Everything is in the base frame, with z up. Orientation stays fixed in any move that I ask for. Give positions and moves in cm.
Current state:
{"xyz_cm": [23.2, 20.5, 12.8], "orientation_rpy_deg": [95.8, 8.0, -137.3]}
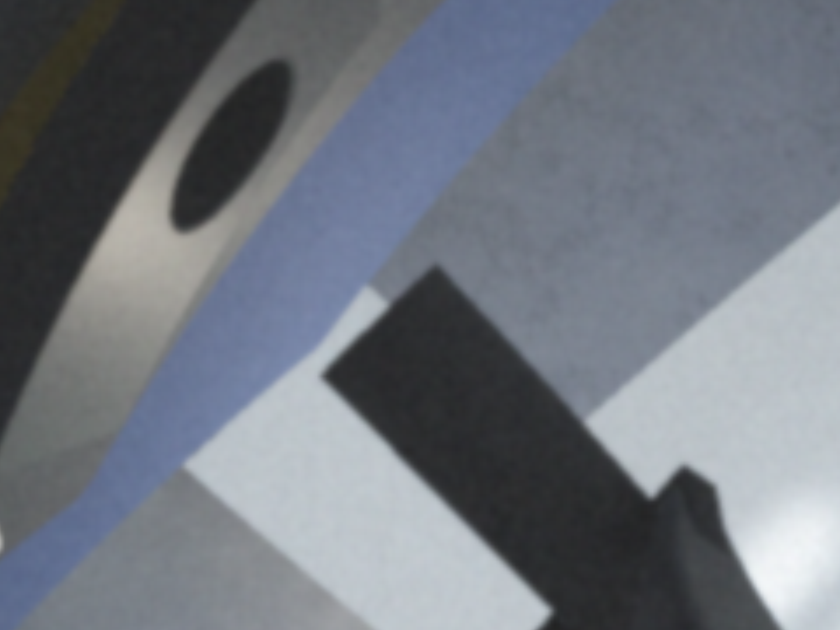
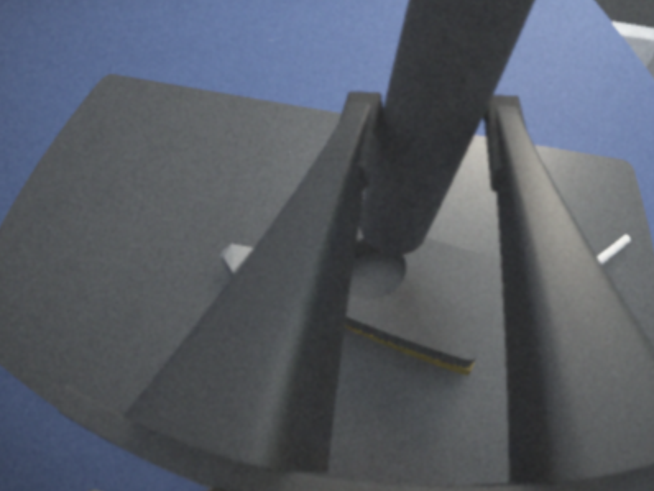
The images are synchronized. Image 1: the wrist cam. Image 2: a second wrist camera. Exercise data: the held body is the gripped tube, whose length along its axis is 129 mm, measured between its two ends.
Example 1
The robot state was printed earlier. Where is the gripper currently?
[23.2, 20.5, 12.8]
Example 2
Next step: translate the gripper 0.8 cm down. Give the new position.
[23.2, 20.5, 12.0]
